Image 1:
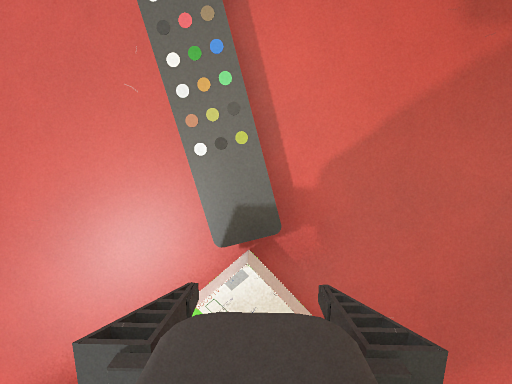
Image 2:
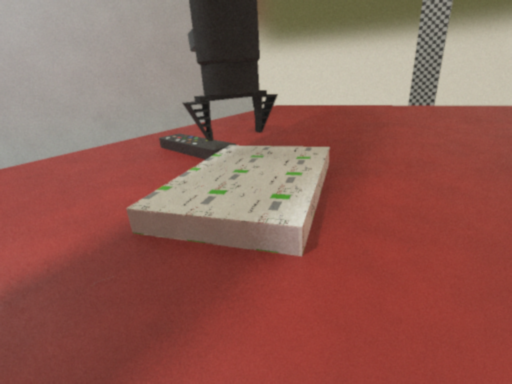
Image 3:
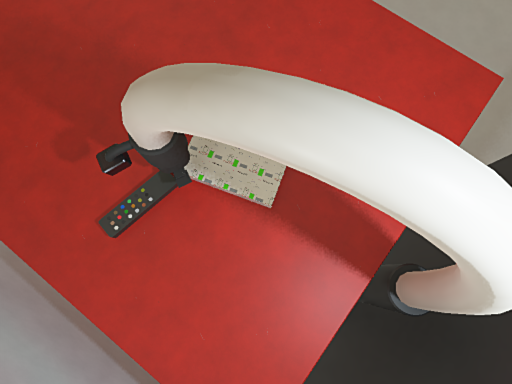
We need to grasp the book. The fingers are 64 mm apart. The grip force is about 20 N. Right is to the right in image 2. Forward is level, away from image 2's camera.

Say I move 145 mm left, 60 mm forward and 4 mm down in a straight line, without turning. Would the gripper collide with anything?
No
